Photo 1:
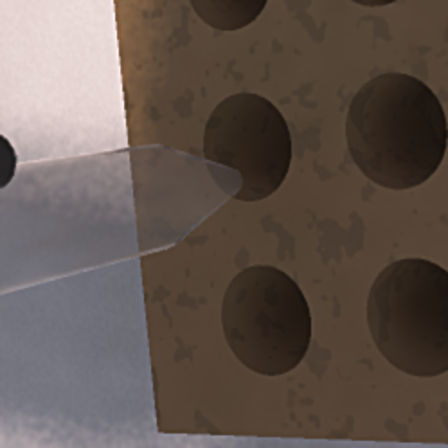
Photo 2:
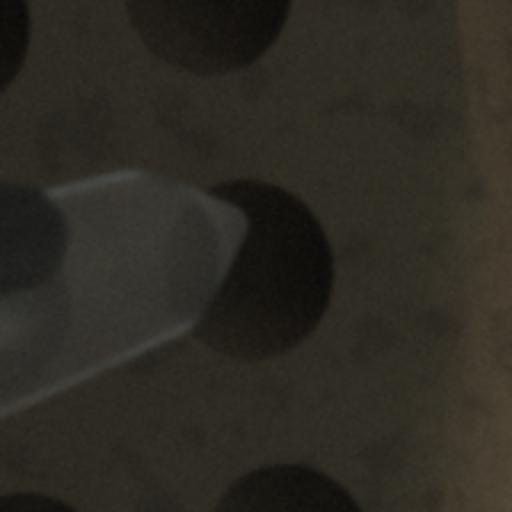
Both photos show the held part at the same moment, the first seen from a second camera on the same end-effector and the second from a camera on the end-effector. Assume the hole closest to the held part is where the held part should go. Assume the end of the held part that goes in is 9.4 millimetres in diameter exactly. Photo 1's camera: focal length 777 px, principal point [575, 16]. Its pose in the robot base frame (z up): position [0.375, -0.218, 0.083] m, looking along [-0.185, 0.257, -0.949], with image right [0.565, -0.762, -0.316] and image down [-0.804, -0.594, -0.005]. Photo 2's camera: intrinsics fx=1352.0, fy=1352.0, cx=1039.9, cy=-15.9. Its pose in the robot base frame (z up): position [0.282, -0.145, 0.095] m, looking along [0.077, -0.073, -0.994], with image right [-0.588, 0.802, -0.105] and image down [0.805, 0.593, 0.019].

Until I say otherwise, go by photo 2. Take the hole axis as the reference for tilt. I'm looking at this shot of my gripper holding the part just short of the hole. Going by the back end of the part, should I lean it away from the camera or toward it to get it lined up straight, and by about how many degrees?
Away from the camera, 6°

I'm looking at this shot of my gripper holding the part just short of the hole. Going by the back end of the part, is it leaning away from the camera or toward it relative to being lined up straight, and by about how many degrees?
Toward the camera, 6°

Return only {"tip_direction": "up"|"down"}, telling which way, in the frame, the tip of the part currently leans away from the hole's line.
{"tip_direction": "up"}

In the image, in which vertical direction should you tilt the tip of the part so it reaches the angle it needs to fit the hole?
Down

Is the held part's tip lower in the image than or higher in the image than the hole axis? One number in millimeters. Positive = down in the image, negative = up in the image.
-3.0

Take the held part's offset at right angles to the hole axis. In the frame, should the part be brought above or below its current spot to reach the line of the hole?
Below

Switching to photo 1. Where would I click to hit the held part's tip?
[234, 180]

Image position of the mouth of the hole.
[246, 146]

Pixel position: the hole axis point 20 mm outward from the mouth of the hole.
[61, 186]

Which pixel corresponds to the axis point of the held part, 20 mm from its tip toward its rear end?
[20, 224]

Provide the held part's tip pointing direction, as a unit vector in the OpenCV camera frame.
[0.42, 0.02, 0.91]

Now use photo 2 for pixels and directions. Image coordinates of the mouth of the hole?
[248, 269]

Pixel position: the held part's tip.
[227, 224]

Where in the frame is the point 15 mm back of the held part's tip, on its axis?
[44, 290]

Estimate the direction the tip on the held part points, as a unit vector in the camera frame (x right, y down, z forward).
[0.00, -0.04, 1.00]

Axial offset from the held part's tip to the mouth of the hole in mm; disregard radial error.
1.7 mm

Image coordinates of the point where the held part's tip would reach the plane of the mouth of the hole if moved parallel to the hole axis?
[247, 219]

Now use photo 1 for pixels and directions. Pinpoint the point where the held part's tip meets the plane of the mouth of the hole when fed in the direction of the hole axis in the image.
[246, 177]

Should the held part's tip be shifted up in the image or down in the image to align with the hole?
up

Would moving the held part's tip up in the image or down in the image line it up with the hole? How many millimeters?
up, 3.0 mm

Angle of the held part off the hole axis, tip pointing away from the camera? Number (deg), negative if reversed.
-6

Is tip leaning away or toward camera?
toward
